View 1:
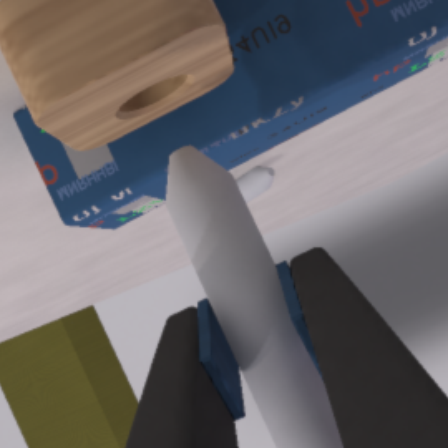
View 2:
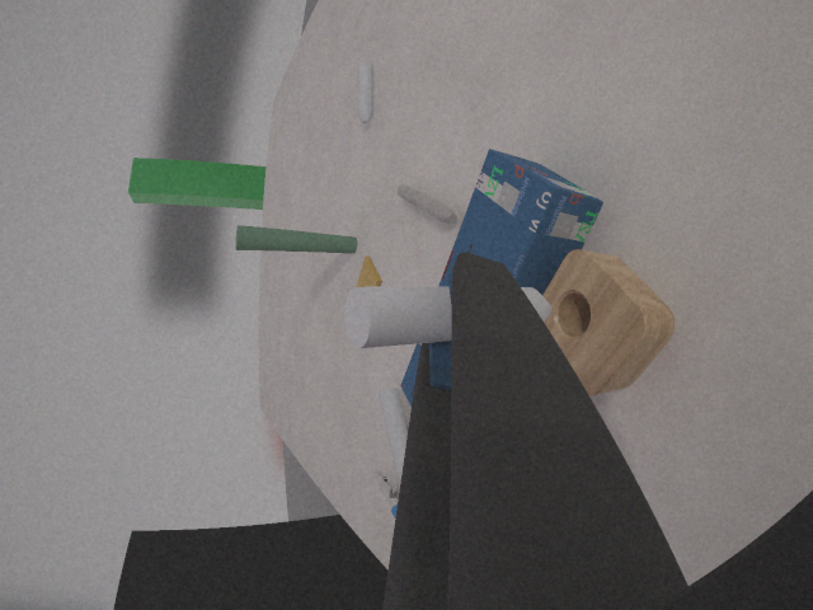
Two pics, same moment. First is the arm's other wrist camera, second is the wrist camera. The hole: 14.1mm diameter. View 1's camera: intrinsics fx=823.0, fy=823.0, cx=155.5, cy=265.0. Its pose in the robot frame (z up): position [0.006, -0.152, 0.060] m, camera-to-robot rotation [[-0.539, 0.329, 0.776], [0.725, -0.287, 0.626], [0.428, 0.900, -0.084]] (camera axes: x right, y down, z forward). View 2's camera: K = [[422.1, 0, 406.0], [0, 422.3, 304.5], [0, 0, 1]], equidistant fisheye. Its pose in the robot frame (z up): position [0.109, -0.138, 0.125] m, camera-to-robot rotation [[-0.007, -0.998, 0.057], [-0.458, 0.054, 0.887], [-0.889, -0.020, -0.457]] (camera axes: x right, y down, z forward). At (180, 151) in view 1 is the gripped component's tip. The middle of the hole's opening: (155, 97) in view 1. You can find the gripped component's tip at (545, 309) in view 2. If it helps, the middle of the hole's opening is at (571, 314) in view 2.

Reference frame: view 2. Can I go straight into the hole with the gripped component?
Not yet. Tilt the gripped component's back end 3° toward the top of the picture and 4° away from the viewer, pivoting on its tip. Move the gripped component 2 mm toward the bottom of the picture and 2 mm toward the viewer. Then push it straight in.
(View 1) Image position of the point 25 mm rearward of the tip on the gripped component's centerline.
(237, 273)
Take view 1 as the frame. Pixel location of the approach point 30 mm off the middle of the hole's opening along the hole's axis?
(226, 244)
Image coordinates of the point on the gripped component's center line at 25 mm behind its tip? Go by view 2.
(486, 312)
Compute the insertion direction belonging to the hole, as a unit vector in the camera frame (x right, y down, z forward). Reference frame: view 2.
[0.89, 0.02, 0.46]
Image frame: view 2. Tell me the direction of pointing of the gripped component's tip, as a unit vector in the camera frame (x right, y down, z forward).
[0.86, -0.02, 0.52]
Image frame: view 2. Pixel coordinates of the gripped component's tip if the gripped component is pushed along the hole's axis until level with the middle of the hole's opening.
(568, 309)
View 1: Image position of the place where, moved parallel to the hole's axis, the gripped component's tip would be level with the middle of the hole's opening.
(156, 100)
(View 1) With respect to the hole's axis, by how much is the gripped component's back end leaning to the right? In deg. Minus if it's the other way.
-1
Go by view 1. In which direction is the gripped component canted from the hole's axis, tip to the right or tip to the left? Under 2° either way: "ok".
ok
